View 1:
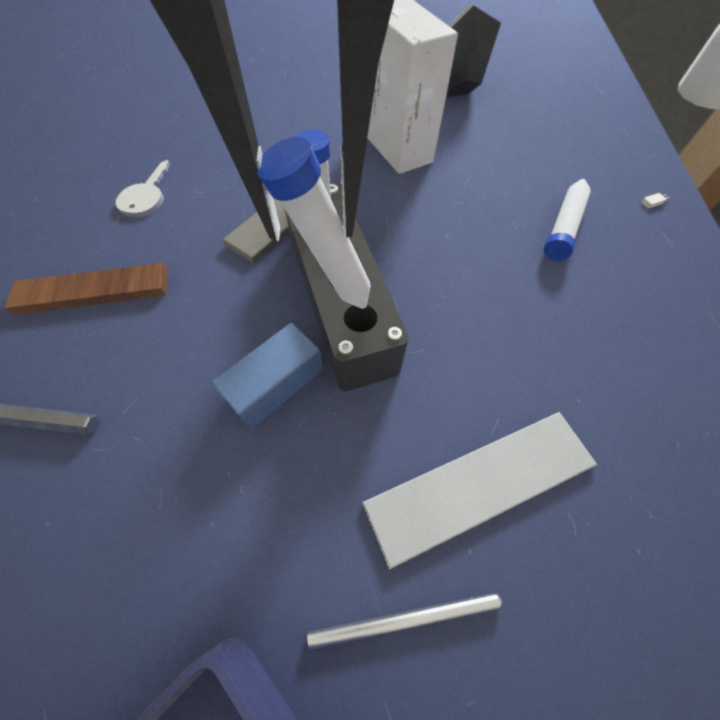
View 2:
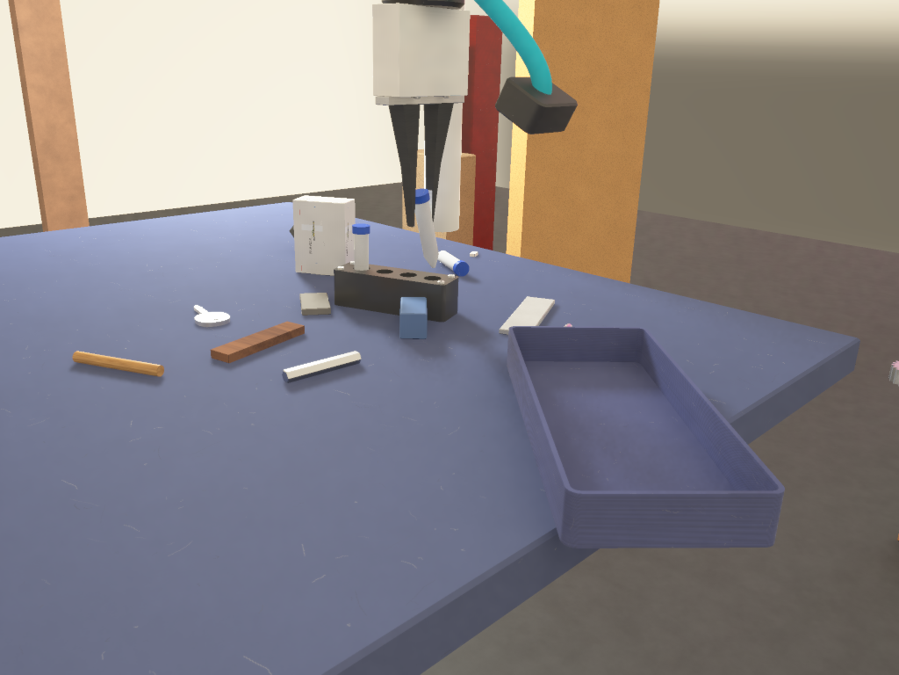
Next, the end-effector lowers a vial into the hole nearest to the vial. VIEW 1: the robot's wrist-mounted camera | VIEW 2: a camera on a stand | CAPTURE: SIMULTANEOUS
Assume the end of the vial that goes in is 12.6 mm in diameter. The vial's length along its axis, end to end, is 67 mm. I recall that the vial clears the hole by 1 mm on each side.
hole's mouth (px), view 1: (360, 317)
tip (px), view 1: (363, 305)
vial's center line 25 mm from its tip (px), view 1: (341, 265)
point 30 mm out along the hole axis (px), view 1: (361, 270)
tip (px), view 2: (433, 267)
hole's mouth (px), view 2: (432, 278)
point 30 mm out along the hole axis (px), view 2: (433, 242)
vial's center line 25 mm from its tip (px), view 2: (428, 240)
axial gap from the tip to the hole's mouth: 9.3 mm
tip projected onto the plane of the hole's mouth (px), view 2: (433, 278)
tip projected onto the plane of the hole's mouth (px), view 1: (363, 318)
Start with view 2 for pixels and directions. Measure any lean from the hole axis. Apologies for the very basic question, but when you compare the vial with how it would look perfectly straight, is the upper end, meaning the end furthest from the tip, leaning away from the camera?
No
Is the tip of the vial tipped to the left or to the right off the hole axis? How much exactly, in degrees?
11° right
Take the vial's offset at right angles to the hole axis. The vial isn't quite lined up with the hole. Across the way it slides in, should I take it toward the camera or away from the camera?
toward
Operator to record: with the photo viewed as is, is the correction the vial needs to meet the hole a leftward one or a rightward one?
Leftward
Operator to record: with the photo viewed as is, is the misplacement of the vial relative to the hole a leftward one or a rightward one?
Rightward
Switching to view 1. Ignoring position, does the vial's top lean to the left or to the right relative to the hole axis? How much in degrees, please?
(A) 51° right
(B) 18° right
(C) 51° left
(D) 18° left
D
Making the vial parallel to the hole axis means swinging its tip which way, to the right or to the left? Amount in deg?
18° left
